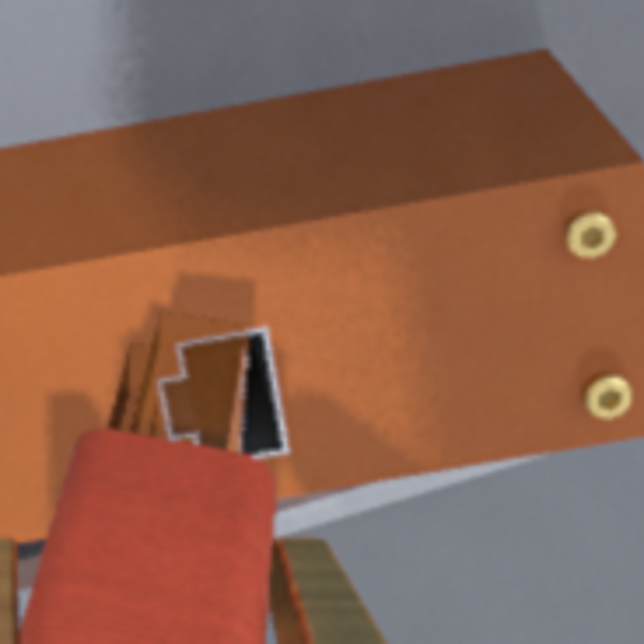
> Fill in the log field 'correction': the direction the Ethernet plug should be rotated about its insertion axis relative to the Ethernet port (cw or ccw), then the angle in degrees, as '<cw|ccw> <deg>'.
ccw 11

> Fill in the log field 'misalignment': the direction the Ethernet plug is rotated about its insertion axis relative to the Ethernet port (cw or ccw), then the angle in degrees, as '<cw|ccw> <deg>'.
cw 11

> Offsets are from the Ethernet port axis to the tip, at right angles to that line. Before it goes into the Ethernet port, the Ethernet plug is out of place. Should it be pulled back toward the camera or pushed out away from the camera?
Pushed out

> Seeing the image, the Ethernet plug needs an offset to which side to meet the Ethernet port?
The right

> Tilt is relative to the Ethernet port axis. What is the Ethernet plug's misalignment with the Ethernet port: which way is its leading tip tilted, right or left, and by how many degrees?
Right, 16 degrees
